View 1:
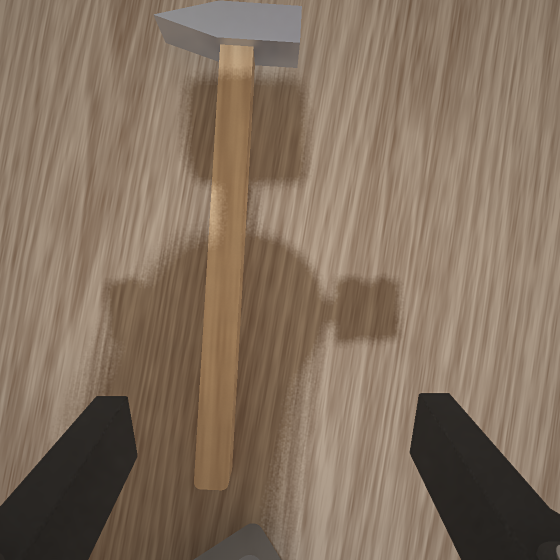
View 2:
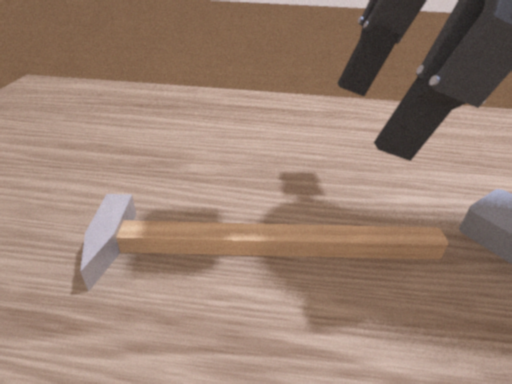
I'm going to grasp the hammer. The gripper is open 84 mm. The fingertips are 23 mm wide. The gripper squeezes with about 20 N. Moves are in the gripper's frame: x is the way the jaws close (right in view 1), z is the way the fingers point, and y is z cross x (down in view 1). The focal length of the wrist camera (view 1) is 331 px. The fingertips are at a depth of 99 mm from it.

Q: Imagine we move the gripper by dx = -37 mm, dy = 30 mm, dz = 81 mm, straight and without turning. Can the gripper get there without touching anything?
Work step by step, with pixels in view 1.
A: Path of the gripper's tip: (274, 426) to (208, 364)
Height above the table: 98 mm to 11 mm
Nothing is in the way.
Answer: Yes
